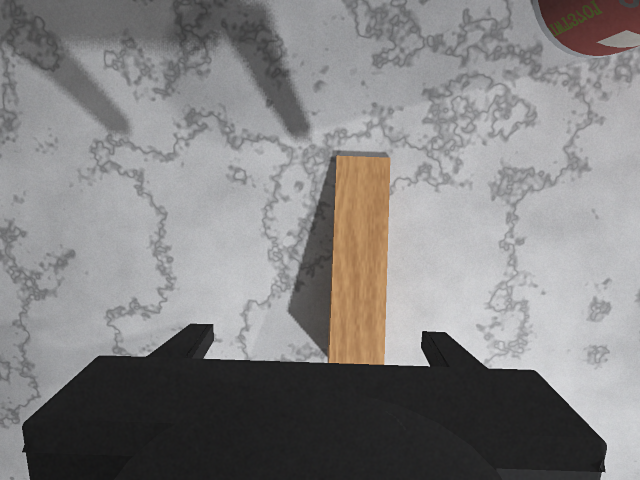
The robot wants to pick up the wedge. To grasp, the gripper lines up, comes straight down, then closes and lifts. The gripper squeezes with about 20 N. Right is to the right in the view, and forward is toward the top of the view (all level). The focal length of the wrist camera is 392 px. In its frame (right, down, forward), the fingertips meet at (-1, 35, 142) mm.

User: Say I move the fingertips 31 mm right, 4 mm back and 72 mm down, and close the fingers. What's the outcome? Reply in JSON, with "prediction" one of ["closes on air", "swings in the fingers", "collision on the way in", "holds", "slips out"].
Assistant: {"prediction": "holds"}

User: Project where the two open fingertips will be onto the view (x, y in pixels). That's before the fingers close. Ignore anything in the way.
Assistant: (307, 279) and (445, 284)

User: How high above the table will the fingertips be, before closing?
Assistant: 7 mm

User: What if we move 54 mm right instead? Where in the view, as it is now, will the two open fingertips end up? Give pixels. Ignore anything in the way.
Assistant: (364, 332) and (572, 339)

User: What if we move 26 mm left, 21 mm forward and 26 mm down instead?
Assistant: (167, 256) and (347, 262)
